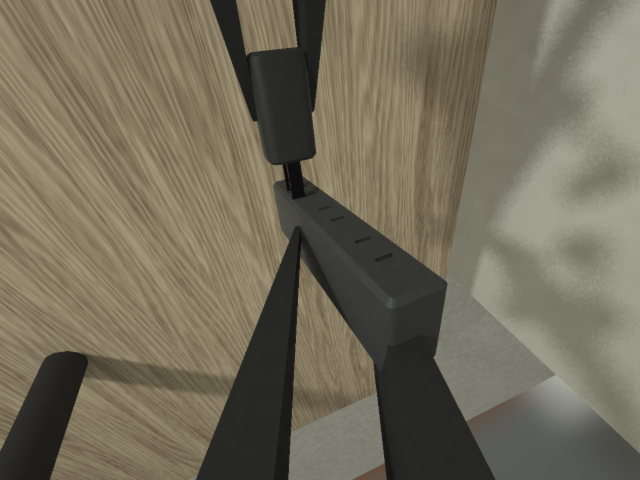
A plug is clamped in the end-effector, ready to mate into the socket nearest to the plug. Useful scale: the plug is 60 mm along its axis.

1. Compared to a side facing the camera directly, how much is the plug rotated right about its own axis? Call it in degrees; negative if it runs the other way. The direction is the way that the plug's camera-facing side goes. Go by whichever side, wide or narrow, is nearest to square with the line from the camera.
+10.4

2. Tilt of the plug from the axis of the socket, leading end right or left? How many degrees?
0.8 degrees right

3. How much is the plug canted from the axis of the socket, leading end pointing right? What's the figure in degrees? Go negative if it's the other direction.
+0.8

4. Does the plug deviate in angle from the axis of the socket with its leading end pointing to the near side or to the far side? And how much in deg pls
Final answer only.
0.8 degrees to the far side

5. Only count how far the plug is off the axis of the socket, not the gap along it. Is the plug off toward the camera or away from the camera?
toward the camera

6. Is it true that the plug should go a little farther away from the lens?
Yes

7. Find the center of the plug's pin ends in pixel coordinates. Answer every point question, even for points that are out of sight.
(295, 193)

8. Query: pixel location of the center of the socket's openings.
(304, 190)

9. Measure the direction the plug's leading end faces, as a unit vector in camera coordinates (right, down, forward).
[0.11, 0.85, 0.52]

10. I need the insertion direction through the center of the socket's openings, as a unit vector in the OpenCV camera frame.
[0.09, 0.86, 0.50]

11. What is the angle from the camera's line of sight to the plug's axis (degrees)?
68.6

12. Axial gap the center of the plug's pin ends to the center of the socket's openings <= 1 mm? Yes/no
yes

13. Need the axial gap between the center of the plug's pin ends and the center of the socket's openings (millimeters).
0.3

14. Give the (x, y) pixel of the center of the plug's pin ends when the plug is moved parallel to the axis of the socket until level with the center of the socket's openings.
(295, 194)
